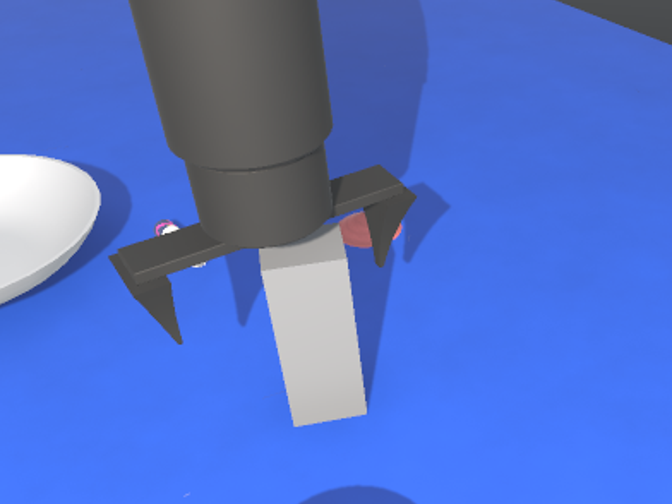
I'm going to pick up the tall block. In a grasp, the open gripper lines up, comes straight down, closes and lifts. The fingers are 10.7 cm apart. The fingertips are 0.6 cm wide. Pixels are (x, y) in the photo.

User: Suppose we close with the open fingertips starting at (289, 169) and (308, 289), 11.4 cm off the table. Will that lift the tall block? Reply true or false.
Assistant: false
